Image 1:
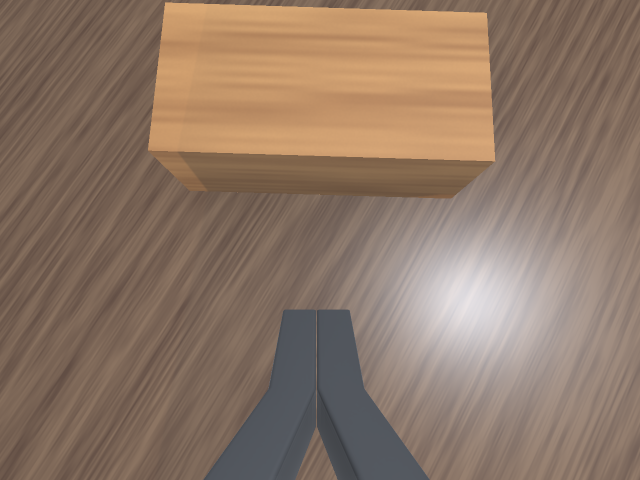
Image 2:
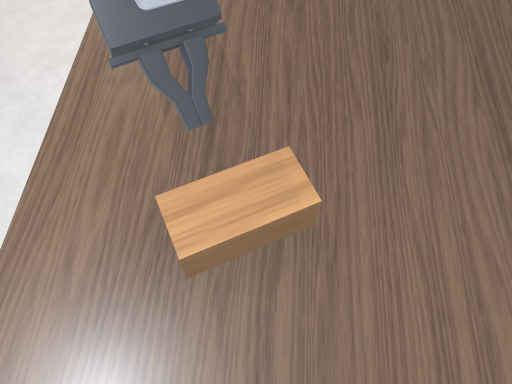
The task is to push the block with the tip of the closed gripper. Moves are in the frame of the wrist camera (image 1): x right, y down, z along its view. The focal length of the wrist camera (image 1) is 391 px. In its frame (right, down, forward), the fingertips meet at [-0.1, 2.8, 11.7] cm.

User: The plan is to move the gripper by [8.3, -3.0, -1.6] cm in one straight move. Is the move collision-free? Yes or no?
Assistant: Yes

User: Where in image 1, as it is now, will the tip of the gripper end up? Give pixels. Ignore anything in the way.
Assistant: [638, 231]
